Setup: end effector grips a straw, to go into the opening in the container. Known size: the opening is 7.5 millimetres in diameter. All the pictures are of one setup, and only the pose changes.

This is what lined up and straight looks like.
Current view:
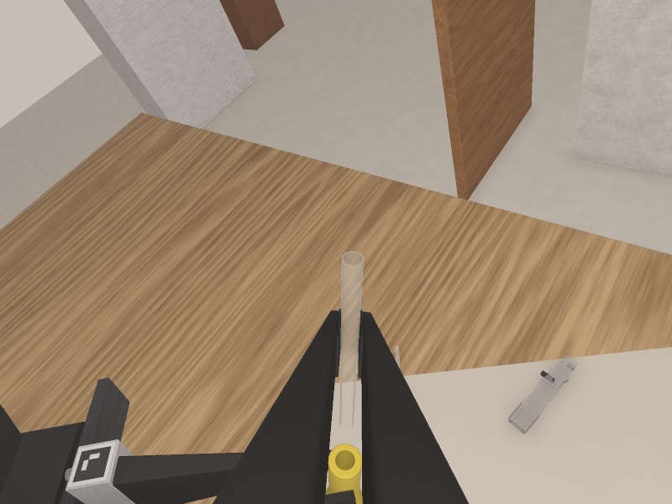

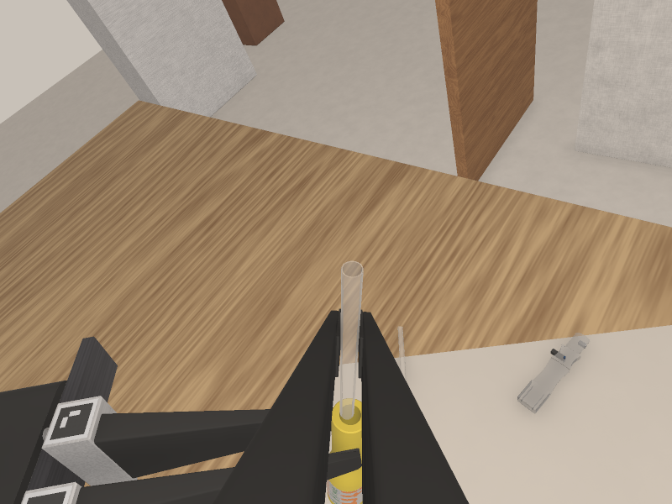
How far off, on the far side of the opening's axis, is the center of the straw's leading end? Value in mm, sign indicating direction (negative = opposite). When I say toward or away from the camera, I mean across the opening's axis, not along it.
0
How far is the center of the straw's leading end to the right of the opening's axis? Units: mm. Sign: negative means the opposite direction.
-1

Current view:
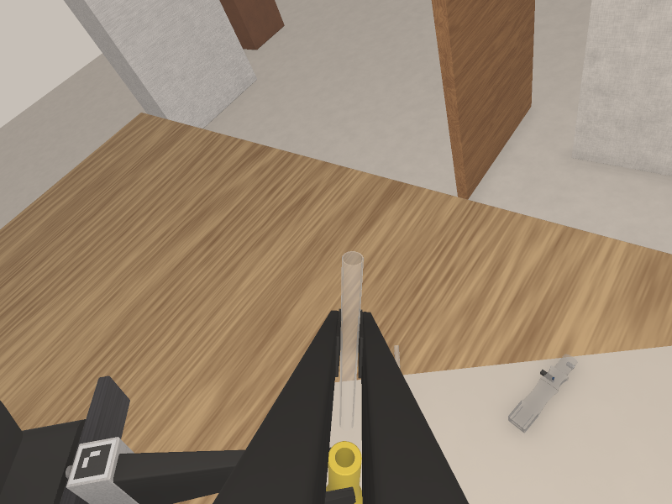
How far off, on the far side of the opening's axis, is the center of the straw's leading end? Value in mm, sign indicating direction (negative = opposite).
-1
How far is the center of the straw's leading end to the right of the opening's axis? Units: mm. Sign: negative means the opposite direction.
0

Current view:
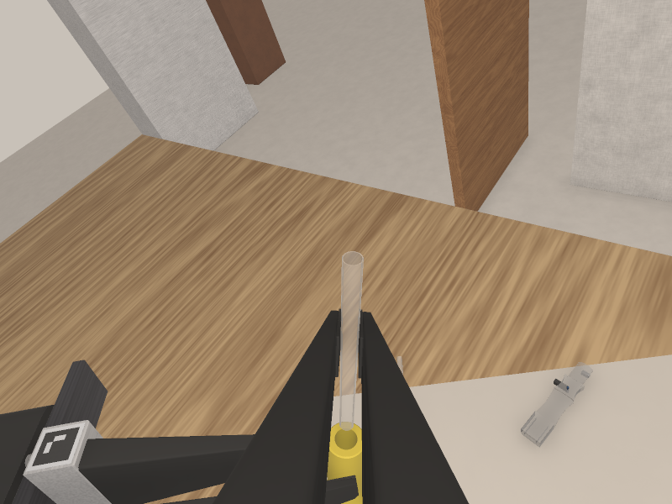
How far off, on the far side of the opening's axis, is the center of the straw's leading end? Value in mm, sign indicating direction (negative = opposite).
4
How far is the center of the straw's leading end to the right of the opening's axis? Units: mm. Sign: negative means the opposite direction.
0

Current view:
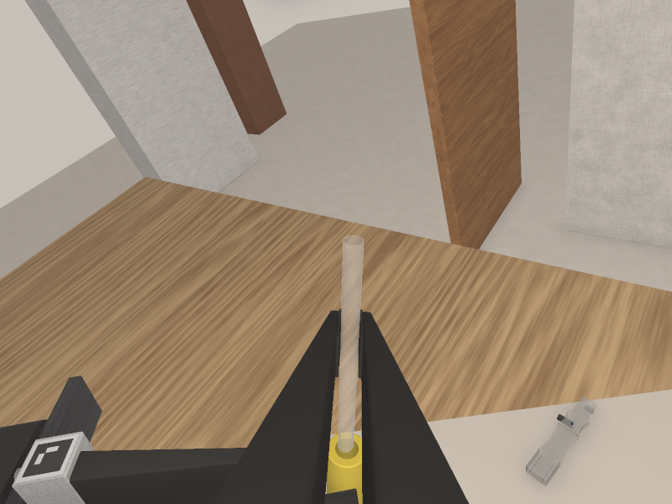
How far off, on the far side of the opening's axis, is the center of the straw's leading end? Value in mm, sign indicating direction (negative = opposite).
0
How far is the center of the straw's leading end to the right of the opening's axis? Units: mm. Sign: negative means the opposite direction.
0

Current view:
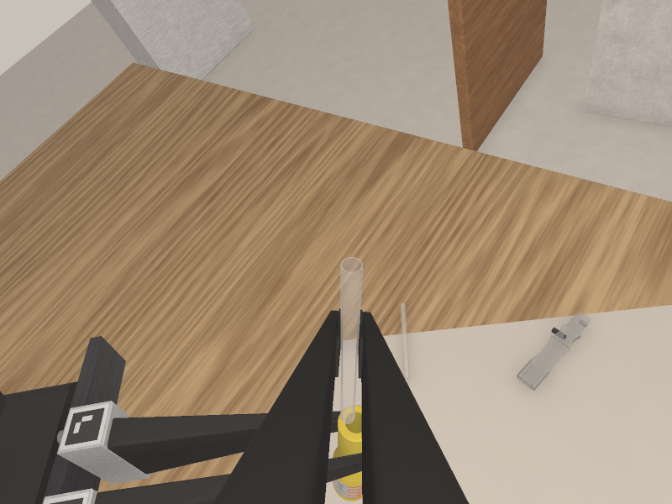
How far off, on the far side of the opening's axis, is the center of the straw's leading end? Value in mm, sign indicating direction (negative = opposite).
-1
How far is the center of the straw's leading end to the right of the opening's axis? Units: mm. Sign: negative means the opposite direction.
-3

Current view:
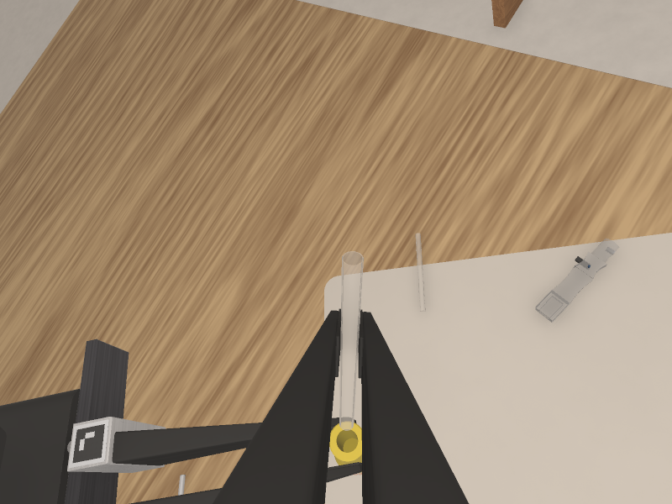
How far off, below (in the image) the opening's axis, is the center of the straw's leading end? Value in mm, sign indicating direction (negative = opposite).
-5
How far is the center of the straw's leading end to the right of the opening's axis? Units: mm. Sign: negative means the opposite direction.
0

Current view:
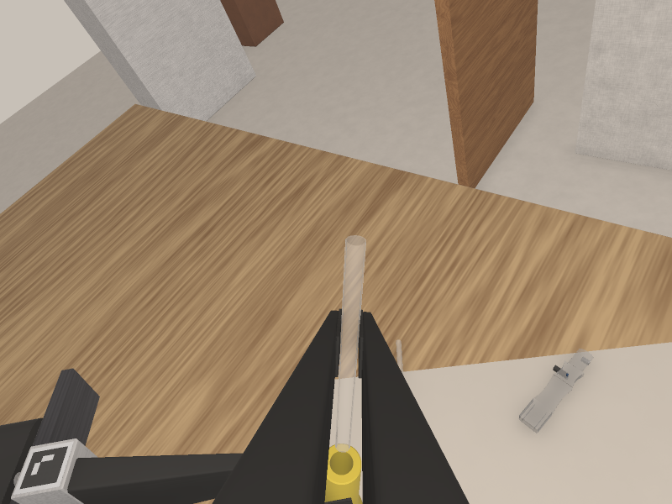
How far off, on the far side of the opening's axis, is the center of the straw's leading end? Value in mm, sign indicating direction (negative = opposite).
4
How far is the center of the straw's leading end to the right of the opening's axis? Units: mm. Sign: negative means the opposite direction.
0
